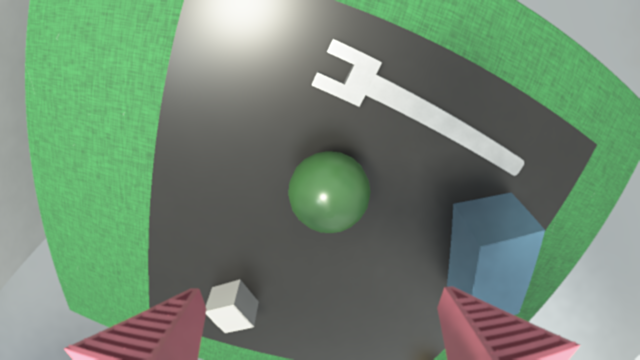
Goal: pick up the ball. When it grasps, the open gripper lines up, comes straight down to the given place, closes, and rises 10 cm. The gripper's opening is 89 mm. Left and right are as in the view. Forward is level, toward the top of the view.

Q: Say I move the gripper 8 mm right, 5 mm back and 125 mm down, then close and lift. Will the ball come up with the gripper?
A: No.
